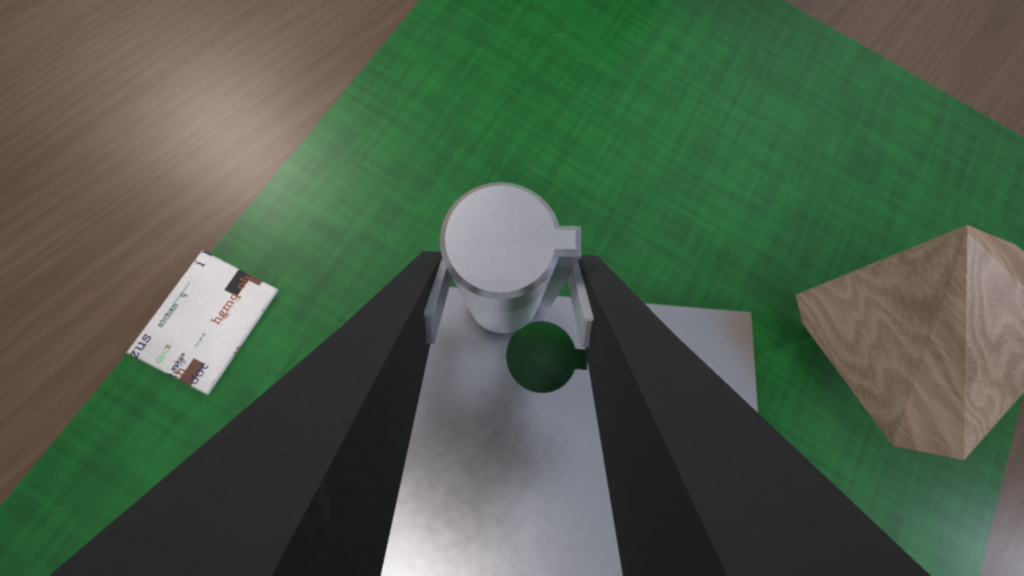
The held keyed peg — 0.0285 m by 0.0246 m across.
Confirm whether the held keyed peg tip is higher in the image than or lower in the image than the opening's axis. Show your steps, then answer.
Leading end at [503, 298], opening at [541, 356]
Gap along the axis ≈ 7.2 mm
Pushed straight in, it lands at [501, 302]
Its miss has a component of 53.1 px up in the image
Scale that way ≈ 2.76 px/mm
Offset = 53.1 / 2.76 = 19.2 mm
=> Higher
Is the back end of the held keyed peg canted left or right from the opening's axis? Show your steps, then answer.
Leading end at [503, 298]
50 mm back along its center line: [501, 264]
If it were straight, that would be at [523, 253]
The difference has a component of 21.5 px left
At about 4.04 px/mm, that's 21.5 / 4.04 = 5.3 mm
Its back end leans asin(5.3 / 50) = 6° that way, so its leading end points right
=> Left
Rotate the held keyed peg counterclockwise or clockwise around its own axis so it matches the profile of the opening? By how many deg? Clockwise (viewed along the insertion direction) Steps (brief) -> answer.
Across its leading end, its midline runs from [465, 297] to [540, 299]
Matched to the opening, that would run from [466, 295] to [540, 300]
So it's rolled about 2° counterclockwise
=> Clockwise, 2°
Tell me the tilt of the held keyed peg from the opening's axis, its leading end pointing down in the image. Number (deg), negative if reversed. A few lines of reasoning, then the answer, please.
Leading end at [503, 298]
50 mm back along its center line: [501, 264]
If it were straight, that would be at [523, 253]
The difference has a component of 10.5 px down in the image
At about 3.89 px/mm, that's 10.5 / 3.89 = 2.7 mm
Its back end leans asin(2.7 / 50) = 3° that way, so its leading end points up in the image
=> -3
